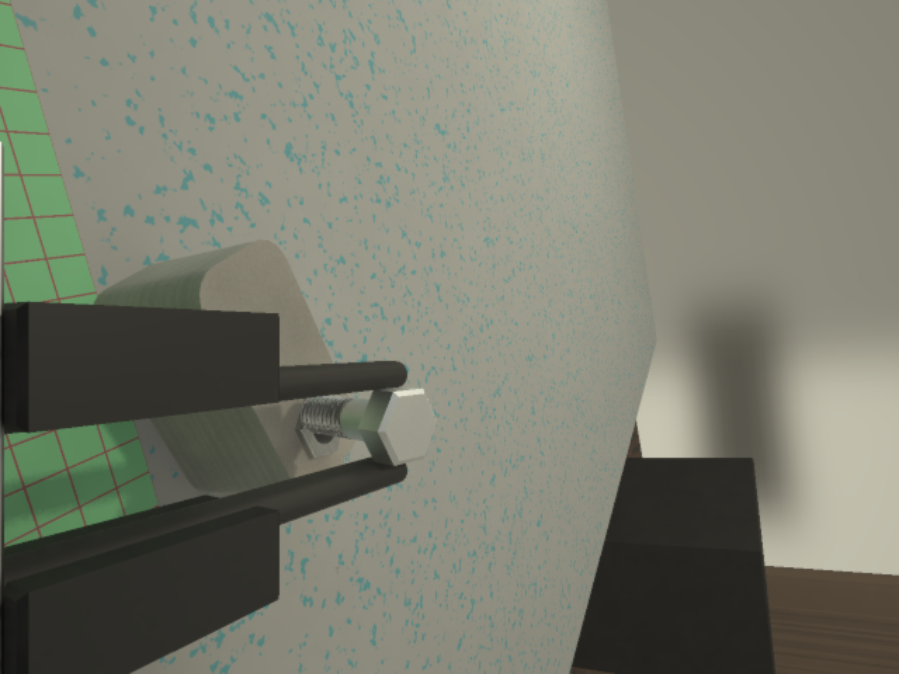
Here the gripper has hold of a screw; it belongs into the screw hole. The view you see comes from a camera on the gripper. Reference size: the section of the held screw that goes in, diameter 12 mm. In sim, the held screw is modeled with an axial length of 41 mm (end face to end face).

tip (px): (316, 413)
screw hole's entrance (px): (324, 424)
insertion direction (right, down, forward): [-0.89, 0.09, 0.45]
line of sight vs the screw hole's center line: 51°
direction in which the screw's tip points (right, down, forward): [-0.74, 0.00, 0.67]
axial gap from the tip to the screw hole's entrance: 3 mm
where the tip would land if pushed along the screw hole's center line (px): (307, 413)
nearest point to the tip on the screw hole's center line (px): (333, 424)

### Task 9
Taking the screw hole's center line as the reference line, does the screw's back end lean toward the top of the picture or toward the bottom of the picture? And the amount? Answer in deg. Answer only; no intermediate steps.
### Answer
down, 6°

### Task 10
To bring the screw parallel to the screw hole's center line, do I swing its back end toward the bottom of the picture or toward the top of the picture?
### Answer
up

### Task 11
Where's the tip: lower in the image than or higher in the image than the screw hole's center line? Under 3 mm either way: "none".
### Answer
higher

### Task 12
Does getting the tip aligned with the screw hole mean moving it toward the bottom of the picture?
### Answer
yes

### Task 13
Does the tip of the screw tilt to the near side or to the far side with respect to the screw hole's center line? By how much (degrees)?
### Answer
far side, 14°

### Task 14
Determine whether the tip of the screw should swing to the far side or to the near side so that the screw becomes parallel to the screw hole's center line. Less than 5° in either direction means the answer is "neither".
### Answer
near side

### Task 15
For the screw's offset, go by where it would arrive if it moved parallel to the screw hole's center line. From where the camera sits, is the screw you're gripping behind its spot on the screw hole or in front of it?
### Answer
In front

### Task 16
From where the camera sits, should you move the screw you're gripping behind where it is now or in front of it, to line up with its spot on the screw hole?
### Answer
Behind
